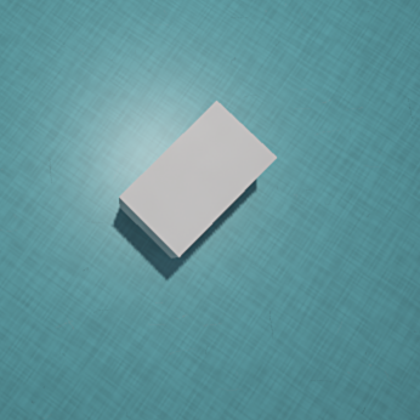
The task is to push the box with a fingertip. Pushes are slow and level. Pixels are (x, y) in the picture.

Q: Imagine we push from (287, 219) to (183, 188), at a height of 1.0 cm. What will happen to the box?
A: It slides along with almost no turn.
